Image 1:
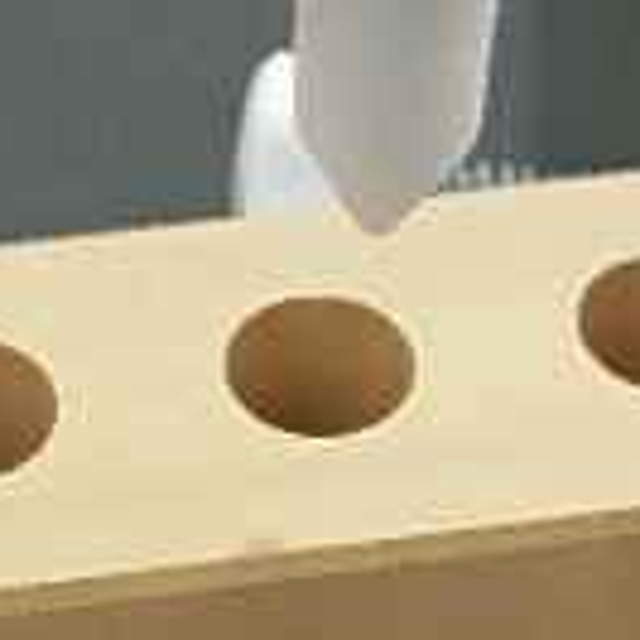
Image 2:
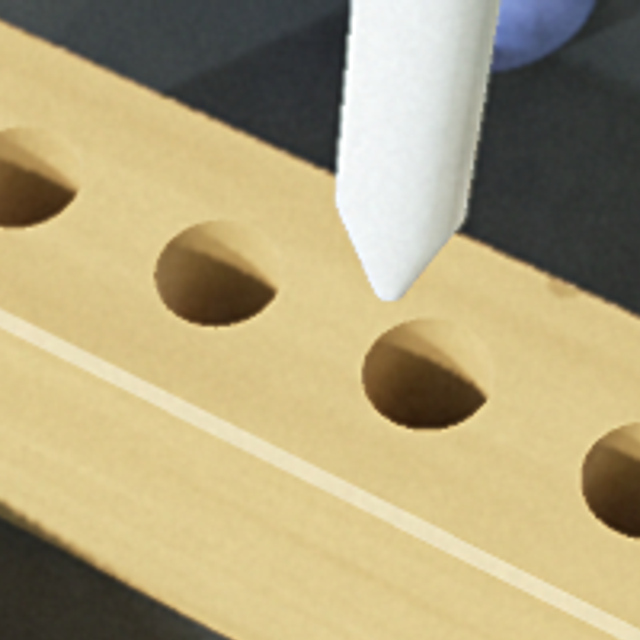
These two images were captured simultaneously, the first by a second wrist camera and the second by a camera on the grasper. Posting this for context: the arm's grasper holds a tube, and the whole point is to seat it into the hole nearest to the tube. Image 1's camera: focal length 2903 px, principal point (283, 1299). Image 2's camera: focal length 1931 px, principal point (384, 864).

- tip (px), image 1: (377, 217)
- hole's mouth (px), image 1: (319, 365)
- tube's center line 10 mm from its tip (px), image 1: (389, 78)
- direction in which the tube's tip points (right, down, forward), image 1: [-0.02, 0.28, 0.96]
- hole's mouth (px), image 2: (428, 373)
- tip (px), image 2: (390, 289)
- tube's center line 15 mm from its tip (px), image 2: (412, 114)
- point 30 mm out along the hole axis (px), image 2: (422, 79)
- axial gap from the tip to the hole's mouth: 8.7 mm
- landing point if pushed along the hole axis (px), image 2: (393, 363)
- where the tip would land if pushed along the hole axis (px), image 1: (370, 352)
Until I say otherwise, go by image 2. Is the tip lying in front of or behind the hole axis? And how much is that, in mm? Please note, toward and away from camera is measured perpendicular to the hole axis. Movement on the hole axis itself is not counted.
behind, 1.0 mm
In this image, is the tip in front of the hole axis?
no
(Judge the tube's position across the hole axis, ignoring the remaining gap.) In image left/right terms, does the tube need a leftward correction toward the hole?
No
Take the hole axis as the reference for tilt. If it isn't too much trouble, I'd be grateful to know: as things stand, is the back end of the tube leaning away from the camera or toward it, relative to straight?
Away
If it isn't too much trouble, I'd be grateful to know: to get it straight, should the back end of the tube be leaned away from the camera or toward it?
Toward
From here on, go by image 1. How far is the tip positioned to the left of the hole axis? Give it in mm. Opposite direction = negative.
-2.5
